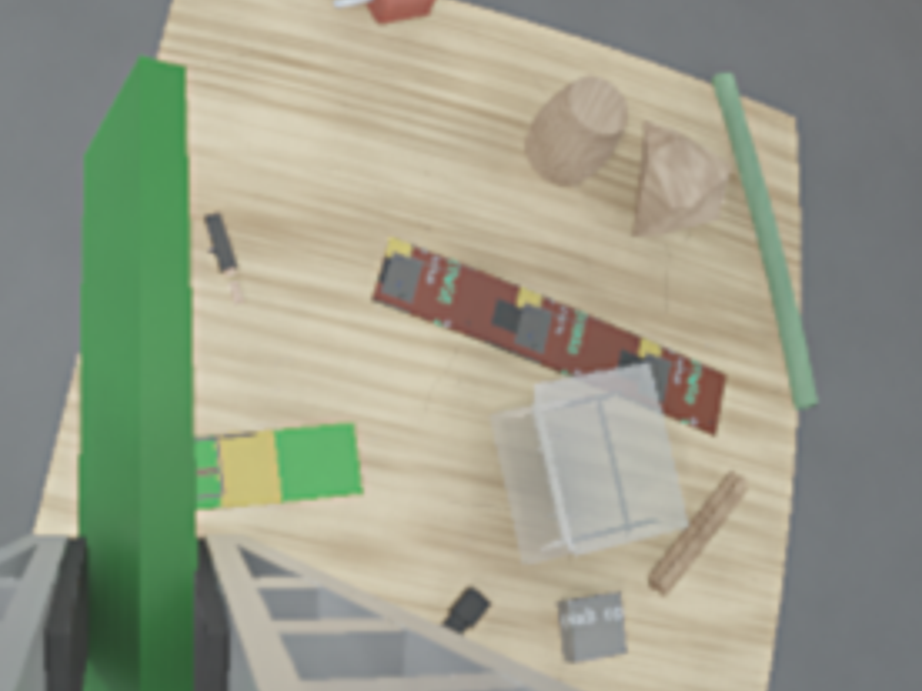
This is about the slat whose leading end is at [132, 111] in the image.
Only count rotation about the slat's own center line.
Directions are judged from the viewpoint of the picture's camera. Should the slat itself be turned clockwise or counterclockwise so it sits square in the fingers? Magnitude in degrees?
Counterclockwise, 19°

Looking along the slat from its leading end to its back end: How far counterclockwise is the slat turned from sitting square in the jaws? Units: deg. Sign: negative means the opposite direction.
19
